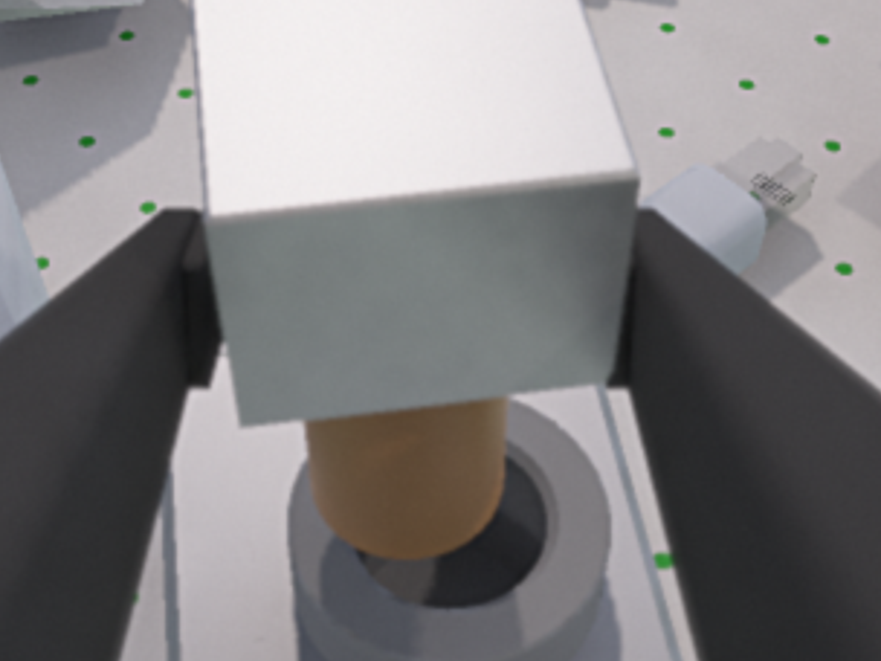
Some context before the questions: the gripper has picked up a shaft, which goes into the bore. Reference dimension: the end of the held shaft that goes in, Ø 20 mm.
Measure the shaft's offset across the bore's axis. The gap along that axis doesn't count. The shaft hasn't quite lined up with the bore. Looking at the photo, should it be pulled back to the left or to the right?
It should be pulled back to the right.
